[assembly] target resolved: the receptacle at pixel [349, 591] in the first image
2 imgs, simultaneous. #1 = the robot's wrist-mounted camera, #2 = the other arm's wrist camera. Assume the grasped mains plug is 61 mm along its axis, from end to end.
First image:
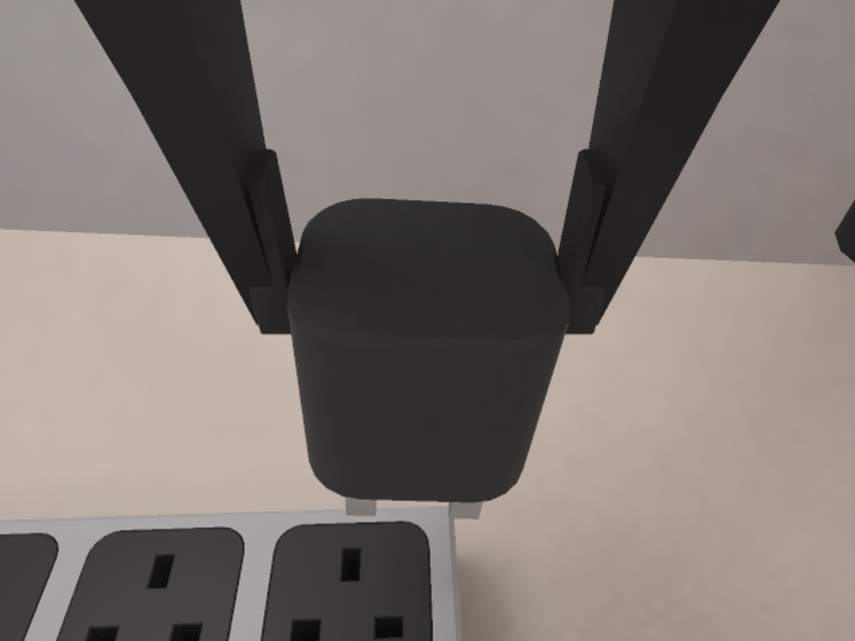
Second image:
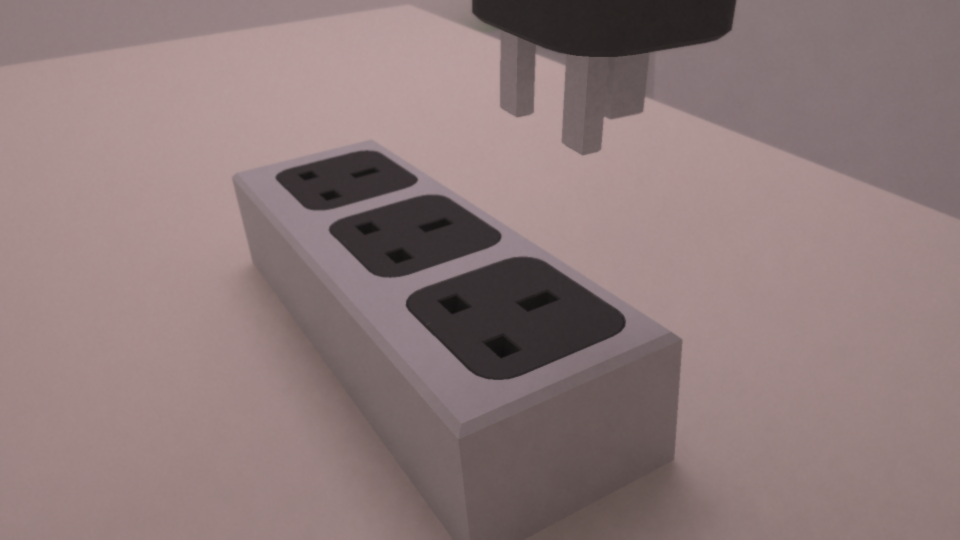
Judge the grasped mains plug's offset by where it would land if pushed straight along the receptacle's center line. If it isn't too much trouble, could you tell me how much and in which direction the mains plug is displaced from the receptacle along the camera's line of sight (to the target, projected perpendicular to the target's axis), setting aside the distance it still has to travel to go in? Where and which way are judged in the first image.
5.6 mm away from the camera

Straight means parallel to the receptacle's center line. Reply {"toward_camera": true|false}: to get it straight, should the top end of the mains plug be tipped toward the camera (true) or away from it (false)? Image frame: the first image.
{"toward_camera": true}

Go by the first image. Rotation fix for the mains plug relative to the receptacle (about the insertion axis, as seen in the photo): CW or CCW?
CCW

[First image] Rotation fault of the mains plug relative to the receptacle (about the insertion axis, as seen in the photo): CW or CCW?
CW

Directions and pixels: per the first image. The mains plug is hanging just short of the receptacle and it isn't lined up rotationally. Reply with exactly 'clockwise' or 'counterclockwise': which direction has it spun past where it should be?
clockwise

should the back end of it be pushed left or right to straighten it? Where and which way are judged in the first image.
left

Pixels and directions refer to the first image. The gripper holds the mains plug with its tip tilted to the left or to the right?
The tip is tilted to the left.

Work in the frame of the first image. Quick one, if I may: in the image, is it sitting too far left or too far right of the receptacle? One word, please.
right

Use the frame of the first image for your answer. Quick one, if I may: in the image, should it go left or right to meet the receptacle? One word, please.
left

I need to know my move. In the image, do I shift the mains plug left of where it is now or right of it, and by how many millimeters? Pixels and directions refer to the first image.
Left of it, 19.8 mm
